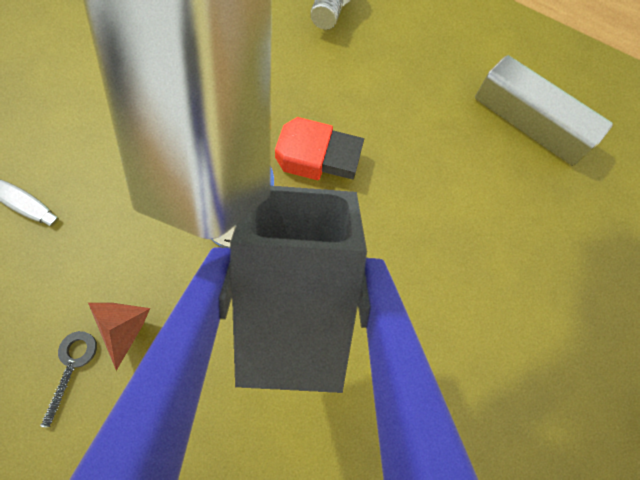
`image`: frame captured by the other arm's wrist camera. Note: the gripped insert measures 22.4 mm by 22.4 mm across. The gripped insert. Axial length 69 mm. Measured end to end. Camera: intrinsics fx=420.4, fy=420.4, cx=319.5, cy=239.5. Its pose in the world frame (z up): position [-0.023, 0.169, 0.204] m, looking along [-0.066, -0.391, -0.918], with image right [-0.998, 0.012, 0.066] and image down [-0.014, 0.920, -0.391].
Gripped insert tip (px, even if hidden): [204, 201]
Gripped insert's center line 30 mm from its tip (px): [188, 52]
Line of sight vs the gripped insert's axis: 57°
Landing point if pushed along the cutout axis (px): [207, 239]
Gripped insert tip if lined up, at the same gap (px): [303, 179]
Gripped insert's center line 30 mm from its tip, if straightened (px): [194, 48]
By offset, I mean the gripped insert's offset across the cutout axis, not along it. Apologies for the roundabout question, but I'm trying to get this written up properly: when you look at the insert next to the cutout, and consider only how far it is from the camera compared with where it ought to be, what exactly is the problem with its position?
It's too close to the camera
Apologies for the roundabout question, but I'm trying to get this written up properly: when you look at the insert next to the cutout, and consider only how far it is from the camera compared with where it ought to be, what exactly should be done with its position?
Move it farther from the camera
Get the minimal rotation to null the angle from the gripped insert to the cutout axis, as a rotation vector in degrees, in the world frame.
[6, -1, 0]
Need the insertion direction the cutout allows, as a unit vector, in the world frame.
[0.04, 0.57, -0.82]
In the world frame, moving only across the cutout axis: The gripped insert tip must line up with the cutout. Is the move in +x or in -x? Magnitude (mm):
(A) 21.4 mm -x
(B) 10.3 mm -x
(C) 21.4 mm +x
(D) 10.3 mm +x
A
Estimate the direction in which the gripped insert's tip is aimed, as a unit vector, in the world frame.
[0.03, 0.48, -0.88]
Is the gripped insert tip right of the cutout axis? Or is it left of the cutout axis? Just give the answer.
Left
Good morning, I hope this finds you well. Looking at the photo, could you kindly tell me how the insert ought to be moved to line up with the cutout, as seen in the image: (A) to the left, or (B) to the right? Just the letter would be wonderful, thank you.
B
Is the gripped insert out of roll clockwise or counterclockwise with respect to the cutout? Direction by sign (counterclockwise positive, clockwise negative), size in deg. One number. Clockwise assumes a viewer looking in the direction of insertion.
-26
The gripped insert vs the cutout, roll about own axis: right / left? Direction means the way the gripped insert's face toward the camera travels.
Left
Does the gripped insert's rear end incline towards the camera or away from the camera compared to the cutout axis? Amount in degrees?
Towards, 6°
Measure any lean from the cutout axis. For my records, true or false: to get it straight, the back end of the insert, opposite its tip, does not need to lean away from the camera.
False
